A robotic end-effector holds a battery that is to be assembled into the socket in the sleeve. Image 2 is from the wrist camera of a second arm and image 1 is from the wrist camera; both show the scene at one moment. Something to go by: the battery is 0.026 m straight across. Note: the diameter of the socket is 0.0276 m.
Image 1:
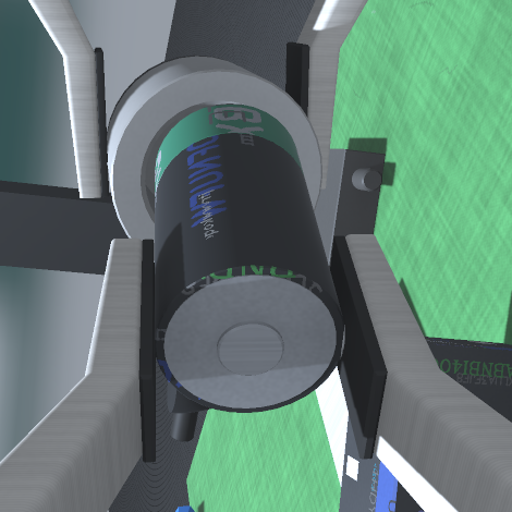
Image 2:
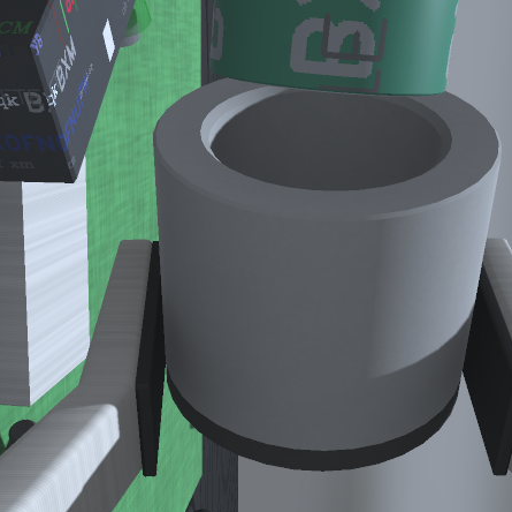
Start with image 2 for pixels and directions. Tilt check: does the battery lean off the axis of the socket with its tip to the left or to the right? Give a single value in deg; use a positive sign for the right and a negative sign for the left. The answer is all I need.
-3
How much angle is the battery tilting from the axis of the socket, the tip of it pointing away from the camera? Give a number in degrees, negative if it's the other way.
-18
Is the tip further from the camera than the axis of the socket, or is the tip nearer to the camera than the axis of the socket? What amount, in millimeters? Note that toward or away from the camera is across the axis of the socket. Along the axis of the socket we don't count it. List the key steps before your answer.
Image 2: tip at (325, 82), socket at (325, 130)
Image 1: tip at (226, 169), socket at (217, 179)
Let g be the gap along the axis, d the offset away from image 2's camera, and s the offset to the right in image 2
s ≈ -0.2 mm
In image 2 it looks 5.2 mm out along the axis: 0.91 g + 0.42 d = 5.2
In image 1 it looks 2.4 mm across the axis (right is positive): -0.65 d - 0.76 s = 2.4
Solving: g = 7.3 mm, d = -3.5 mm
=> Nearer, 3.5 mm
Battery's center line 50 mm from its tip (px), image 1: (249, 345)
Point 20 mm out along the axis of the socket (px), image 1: (234, 203)
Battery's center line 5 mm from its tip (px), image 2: (331, 35)
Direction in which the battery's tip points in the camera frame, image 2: [-0.08, 0.94, 0.32]
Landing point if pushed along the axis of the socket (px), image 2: (322, 142)
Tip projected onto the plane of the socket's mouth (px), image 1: (220, 161)
